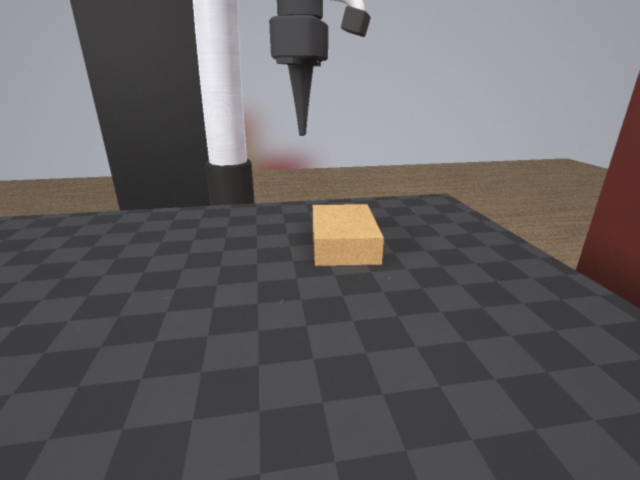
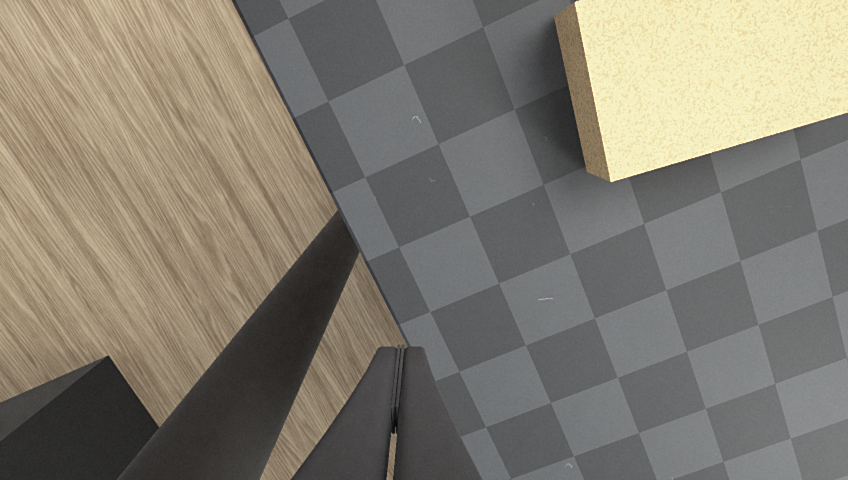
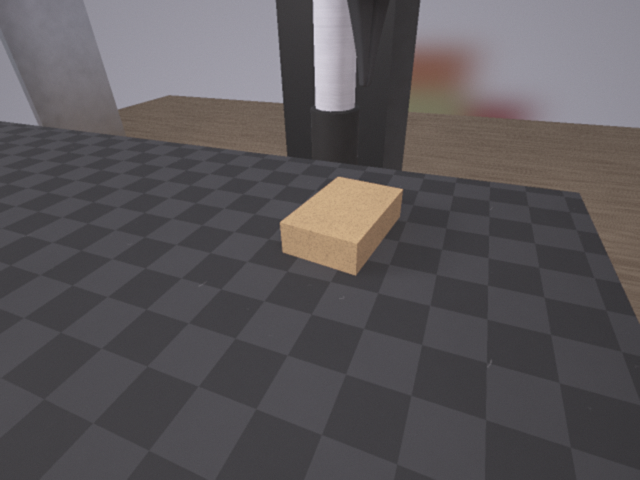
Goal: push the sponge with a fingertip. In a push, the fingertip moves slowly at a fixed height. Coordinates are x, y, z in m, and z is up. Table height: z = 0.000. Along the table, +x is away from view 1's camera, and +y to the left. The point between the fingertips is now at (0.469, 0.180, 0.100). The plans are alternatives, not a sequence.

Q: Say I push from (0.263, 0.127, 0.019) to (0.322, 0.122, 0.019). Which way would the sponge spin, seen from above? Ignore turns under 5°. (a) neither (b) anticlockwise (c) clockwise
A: b

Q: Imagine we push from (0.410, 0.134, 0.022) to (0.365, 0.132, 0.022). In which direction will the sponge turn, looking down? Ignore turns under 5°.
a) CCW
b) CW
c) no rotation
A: c

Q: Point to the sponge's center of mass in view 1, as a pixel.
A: (343, 231)

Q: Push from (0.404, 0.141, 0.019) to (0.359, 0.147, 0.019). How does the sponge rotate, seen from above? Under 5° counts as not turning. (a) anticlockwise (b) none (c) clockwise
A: a

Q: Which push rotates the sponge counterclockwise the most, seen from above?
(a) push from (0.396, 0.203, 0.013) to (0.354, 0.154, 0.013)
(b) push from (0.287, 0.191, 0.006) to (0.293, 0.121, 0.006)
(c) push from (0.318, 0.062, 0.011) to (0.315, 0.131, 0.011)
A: (b)

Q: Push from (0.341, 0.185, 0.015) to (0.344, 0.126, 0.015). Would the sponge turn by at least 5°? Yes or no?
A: Yes

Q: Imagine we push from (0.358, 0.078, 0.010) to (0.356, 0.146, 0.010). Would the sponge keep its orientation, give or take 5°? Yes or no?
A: No

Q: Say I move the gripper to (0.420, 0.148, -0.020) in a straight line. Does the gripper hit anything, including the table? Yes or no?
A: Yes

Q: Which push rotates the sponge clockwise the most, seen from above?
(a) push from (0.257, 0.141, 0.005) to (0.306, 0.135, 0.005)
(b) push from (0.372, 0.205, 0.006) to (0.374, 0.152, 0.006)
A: (b)

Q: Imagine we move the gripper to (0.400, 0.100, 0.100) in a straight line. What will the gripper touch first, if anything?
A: Nothing

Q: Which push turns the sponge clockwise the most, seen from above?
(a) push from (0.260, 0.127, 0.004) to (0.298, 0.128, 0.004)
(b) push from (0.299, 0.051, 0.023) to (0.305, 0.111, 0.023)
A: (b)

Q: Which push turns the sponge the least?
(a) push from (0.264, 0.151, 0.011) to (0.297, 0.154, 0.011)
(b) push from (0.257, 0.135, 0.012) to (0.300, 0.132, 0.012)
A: (b)
